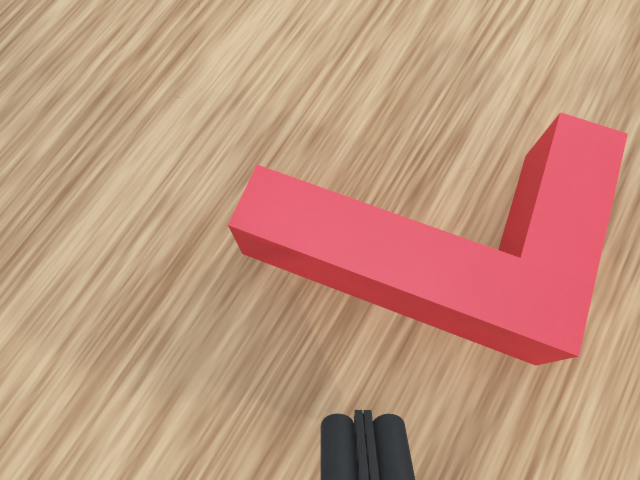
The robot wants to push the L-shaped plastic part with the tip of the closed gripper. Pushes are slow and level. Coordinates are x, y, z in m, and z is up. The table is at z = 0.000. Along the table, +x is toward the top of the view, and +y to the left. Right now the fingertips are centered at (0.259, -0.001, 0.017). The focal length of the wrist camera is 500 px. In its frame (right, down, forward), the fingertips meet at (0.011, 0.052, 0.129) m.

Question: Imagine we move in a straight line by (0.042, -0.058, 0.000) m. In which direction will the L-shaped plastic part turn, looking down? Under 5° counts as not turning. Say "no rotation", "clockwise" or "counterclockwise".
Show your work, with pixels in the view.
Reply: The push goes from (361, 442) to (562, 285).
In the view, it goes mostly right.
The center of mass is at (453, 248). Projected to the push's height, it's at (456, 244).
The push's line passes below the center of mass.
Pushing right, below the center of mass, turns it counterclockwise.
Answer: counterclockwise
